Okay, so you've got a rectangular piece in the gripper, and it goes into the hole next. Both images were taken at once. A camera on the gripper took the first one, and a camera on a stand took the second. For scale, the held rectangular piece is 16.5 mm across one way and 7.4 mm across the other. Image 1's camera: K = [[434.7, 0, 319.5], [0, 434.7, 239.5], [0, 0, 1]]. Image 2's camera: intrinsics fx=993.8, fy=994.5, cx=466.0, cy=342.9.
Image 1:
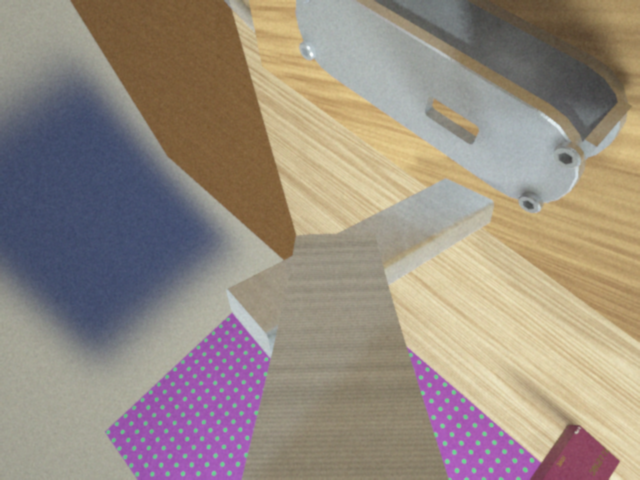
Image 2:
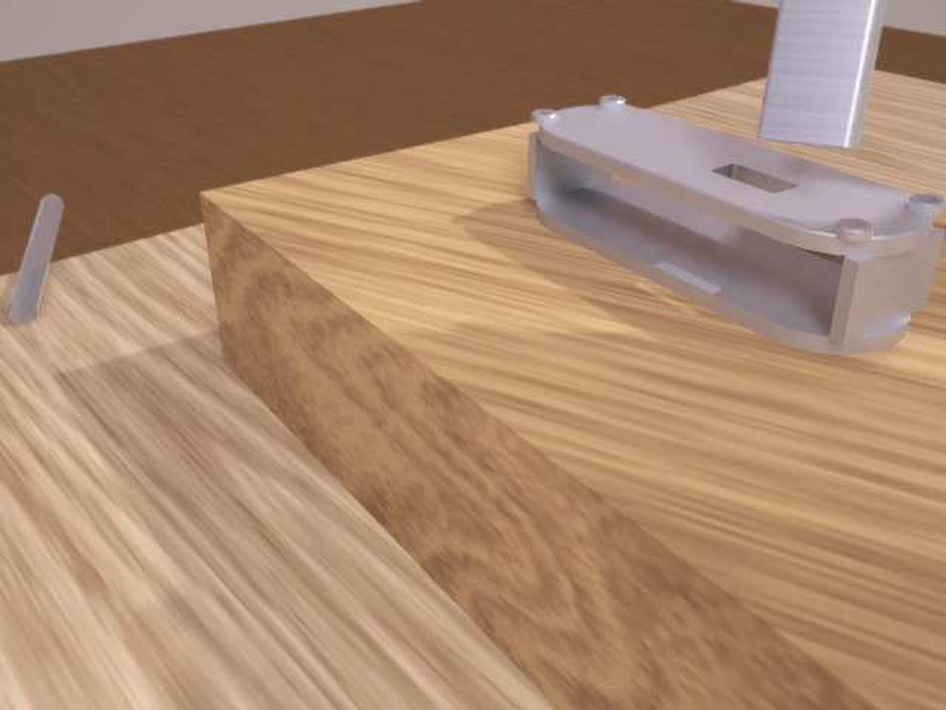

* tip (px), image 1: (465, 200)
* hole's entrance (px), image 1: (450, 120)
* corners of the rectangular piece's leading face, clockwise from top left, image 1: (443, 177), (495, 201), (489, 224), (440, 199)
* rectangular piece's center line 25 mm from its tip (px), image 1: (400, 237)
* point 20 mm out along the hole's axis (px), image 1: (403, 165)
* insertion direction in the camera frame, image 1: [0.70, -0.66, 0.28]
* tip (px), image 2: (806, 144)
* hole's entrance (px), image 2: (753, 178)
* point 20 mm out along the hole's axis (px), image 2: (767, 76)
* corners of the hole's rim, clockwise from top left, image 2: (708, 170), (734, 163), (800, 185), (773, 193)
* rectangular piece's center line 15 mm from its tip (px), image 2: (822, 56)
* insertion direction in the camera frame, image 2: [0.01, 0.88, 0.48]
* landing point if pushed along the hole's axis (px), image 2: (795, 211)
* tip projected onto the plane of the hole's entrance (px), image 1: (493, 171)

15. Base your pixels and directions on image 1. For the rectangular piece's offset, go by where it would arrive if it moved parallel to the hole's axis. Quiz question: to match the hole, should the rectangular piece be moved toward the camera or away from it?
Toward it

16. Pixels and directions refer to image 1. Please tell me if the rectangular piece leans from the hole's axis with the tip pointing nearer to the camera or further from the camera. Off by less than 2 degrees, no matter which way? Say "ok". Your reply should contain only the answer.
further

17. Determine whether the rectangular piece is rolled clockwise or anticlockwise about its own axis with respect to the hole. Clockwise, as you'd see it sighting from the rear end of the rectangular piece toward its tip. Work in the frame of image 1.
anticlockwise

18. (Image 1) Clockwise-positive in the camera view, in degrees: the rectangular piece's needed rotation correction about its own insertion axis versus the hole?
21°

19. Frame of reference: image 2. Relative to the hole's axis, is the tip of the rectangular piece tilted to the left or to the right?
left

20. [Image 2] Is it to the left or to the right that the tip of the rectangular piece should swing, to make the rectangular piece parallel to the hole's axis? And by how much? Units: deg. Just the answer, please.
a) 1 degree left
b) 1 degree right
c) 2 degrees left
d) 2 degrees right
d

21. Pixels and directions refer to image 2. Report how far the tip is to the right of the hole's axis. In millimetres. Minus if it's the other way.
8.6
